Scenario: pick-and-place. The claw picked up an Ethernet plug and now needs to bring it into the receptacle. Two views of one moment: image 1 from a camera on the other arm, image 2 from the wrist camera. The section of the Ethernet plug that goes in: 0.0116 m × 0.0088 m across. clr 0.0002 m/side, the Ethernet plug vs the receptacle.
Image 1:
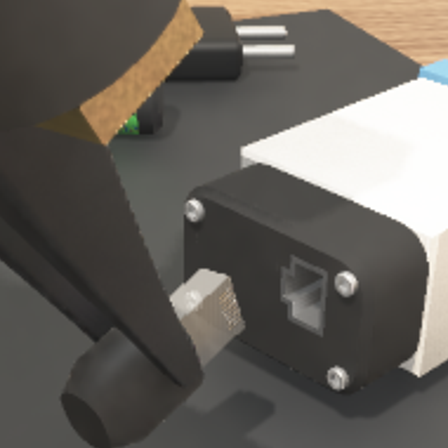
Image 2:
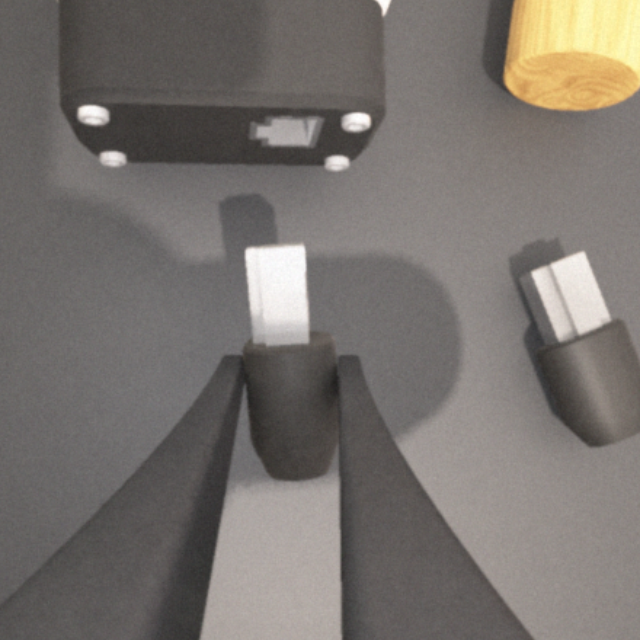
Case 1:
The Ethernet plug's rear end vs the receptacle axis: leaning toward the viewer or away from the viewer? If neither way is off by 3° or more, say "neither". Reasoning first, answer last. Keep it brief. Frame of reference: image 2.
If it were straight, the Ethernet plug would be seen about 78° from end-on
It's seen about 92° from end-on
Its rear end leans 92 - 78 = 14° away from the viewer, so its tip points toward the viewer
Answer: Away
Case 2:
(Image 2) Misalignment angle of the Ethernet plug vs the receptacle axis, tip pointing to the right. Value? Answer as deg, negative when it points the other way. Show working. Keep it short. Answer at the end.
Tip at (281, 245)
30 mm back along its center line: (296, 429)
If it were straight, that would be at (285, 437)
The difference has a component of 10.4 px to the right
At about 6.29 px/mm, that's 10.4 / 6.29 = 1.7 mm
Its rear end leans asin(1.7 / 30) = 3° that way, so its tip points to the left
Answer: -3
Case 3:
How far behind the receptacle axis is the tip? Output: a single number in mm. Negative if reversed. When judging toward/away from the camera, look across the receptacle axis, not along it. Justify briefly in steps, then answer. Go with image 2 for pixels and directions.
Image 2: tip at (281, 245), receptacle at (291, 132)
Image 1: tip at (224, 297), receptacle at (307, 296)
Let g be the gap along the axis, d the offset away from image 2's camera, and s the offset to the right in image 2
s ≈ -1.9 mm
In image 2 it looks 16.9 mm out along the axis: 0.94 g + 0.33 d = 16.9
In image 1 it looks -6.8 mm across the axis (down is positive): 0.79 d + 0.61 s = -6.8
Solving: g = 20.5 mm, d = -7.1 mm
Answer: -7.1
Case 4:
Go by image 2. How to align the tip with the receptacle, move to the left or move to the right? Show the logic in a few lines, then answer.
Tip at (281, 245), receptacle at (291, 132)
Gap along the axis ≈ 20.4 mm
Pushed straight in, it lands at (279, 117)
Its miss has a component of 11.9 px to the left
Scale that way ≈ 6.18 px/mm
Offset = 11.9 / 6.18 = 1.9 mm
Answer: Right
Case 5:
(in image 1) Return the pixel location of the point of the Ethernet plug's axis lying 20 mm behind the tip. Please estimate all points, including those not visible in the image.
(151, 363)
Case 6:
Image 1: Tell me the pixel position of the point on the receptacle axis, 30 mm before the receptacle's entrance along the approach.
(196, 354)
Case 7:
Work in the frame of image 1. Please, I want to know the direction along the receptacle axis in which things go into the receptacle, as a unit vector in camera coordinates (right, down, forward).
[0.68, -0.42, 0.61]
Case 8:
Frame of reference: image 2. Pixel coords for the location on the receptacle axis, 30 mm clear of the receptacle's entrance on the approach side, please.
(295, 311)
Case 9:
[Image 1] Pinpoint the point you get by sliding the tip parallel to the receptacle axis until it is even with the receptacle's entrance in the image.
(299, 260)
